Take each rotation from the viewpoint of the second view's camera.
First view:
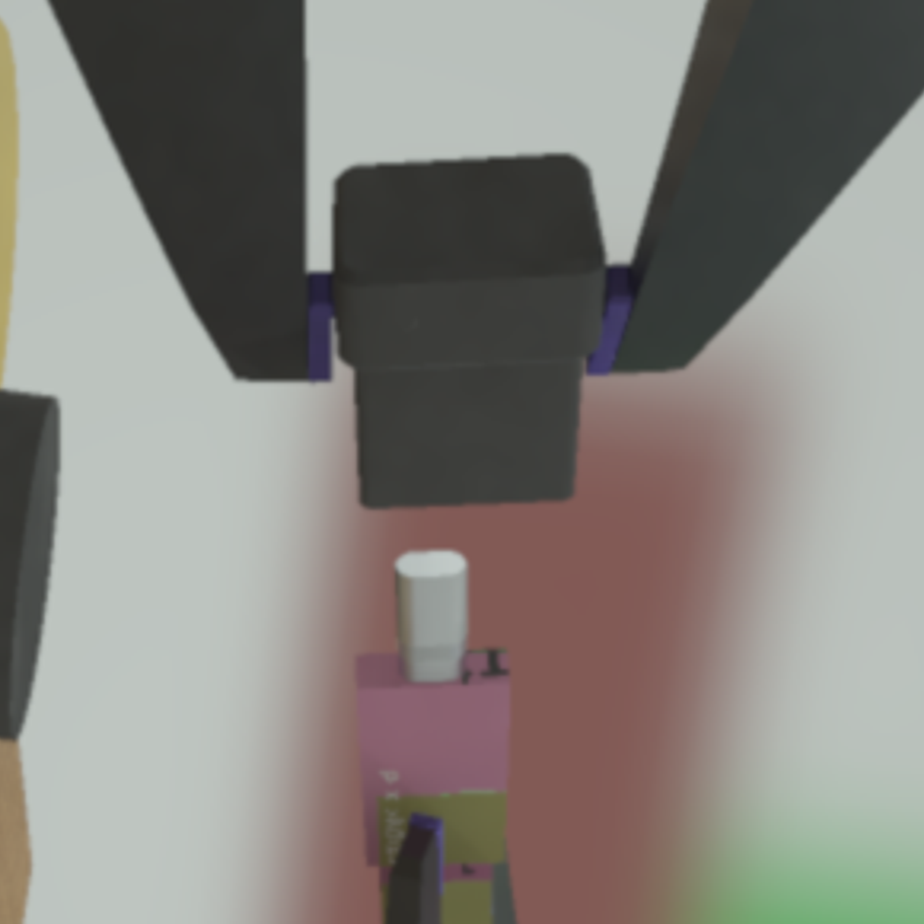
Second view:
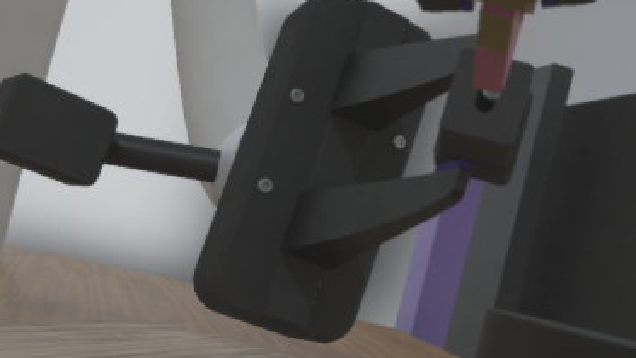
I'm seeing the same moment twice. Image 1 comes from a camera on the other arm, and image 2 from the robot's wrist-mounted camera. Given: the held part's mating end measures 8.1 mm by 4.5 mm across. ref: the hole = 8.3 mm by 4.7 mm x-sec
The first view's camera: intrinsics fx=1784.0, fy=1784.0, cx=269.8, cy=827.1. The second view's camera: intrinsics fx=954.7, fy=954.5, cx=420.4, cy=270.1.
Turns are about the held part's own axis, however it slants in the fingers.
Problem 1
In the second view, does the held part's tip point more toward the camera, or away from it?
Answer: away
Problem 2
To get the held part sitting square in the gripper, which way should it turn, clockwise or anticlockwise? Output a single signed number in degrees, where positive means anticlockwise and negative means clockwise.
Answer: 19
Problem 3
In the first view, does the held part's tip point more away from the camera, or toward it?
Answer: toward
